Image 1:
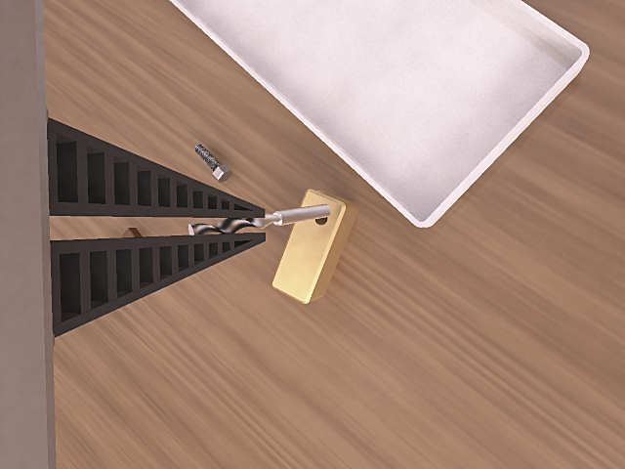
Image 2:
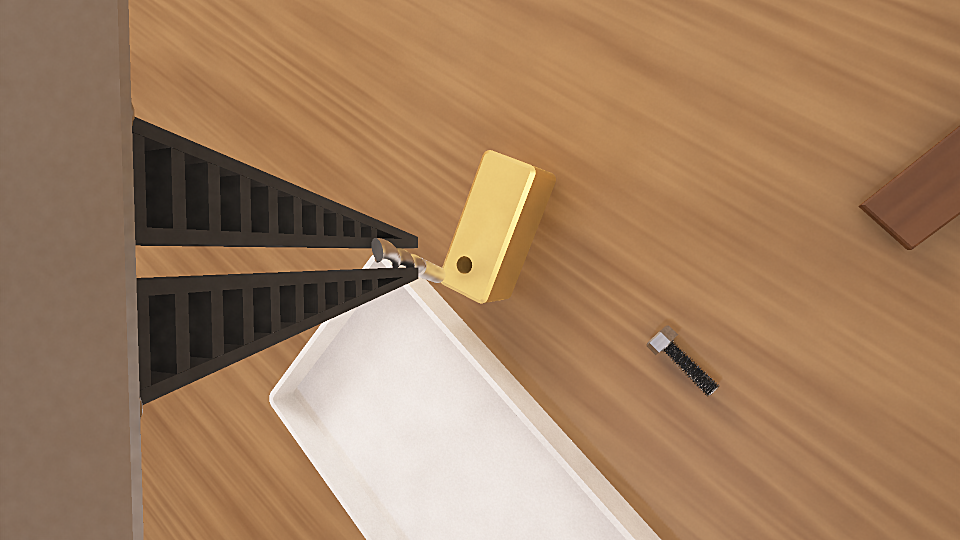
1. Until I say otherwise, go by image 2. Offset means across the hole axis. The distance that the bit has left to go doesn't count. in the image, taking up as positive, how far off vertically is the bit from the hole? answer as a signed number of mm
-3.1 mm
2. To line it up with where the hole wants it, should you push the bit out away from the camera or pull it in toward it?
Pull in
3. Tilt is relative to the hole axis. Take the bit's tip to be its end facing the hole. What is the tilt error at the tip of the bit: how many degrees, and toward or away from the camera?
19° away from the camera
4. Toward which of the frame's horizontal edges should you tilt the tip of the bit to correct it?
Toward the top edge
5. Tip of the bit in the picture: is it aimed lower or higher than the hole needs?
lower
